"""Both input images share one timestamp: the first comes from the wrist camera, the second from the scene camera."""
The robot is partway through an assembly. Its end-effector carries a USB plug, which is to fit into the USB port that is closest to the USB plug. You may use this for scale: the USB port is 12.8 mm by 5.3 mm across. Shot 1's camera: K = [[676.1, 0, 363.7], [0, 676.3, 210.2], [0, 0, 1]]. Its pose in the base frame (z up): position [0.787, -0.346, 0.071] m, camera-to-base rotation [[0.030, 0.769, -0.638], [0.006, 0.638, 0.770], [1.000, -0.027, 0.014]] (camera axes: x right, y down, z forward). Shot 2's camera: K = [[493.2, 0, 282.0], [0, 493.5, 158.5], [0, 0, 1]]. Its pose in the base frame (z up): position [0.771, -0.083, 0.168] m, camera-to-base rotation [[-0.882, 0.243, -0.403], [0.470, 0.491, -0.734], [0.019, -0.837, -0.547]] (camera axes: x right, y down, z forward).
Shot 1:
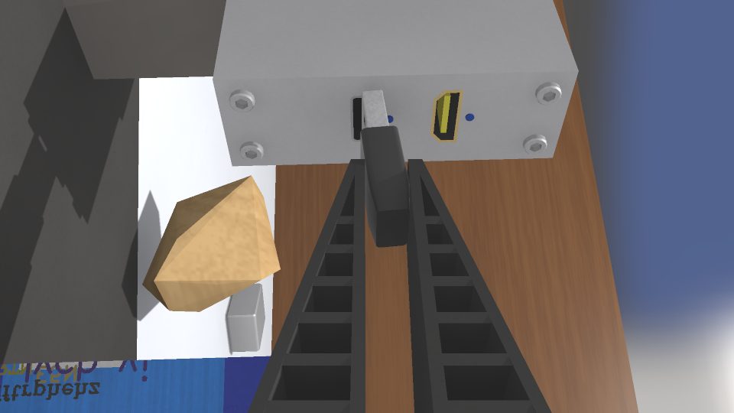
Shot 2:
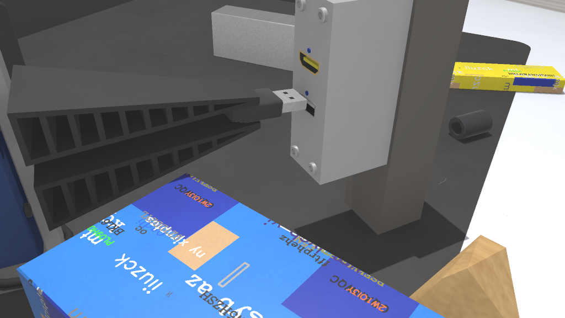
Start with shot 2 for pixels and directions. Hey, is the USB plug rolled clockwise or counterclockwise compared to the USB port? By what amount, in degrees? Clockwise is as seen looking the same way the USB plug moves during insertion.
0 degrees
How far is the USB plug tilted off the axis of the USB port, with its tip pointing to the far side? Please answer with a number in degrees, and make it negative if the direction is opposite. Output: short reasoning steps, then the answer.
If it were straight, the USB plug would be seen about 63° from end-on
It's seen about 60° from end-on
Its back end leans 63 - 60 = 3° to the near side, so its tip points to the far side
Final answer: 3
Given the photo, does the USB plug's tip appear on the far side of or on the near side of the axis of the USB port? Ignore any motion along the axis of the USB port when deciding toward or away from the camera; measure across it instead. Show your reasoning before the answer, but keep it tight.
Shot 2: tip at (299, 98), USB port at (306, 104)
Shot 1: tip at (371, 110), USB port at (364, 119)
Let g be the gap along the axis, d the offset away from shot 2's camera, and s the offset downward in shot 2
s ≈ -3.1 mm
In shot 2 it looks 2.3 mm out along the axis: 0.88 g + 0.47 d = 2.3
In shot 1 it looks -1.8 mm out along the axis: 0.68 g - 0.65 d + 0.35 s = -1.8
Solving: g = 1.3 mm, d = 2.5 mm
Final answer: Far side
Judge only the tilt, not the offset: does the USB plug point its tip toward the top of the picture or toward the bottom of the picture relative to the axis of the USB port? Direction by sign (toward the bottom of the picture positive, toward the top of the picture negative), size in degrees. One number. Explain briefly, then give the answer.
Tip at (299, 98)
20 mm back along its center line: (257, 104)
If it were straight, that would be at (256, 108)
The difference has a component of 3.4 px toward the top of the picture
At about 2.49 px/mm, that's 3.4 / 2.49 = 1.4 mm
Its back end leans asin(1.4 / 20) = 4° that way, so its tip points toward the bottom of the picture
Final answer: 4
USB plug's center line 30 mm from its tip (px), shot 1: (390, 215)
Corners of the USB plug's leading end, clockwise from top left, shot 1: (361, 90), (382, 89), (381, 129), (361, 131)
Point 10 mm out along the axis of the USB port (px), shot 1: (366, 150)
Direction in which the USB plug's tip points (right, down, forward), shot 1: [-0.11, -0.77, 0.63]
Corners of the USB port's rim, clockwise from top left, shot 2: (299, 93), (314, 105), (314, 116), (298, 104)
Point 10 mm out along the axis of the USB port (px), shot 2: (285, 109)
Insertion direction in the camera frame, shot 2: [0.88, -0.24, 0.40]
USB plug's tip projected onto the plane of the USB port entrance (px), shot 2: (302, 98)
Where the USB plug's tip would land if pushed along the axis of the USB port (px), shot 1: (371, 106)
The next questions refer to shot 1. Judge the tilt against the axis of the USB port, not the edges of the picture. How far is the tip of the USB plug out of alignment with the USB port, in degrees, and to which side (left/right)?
5 degrees, left
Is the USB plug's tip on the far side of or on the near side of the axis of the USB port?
Near side
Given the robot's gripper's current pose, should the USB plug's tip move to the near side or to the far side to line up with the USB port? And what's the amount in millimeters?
Far side, 3.6 mm
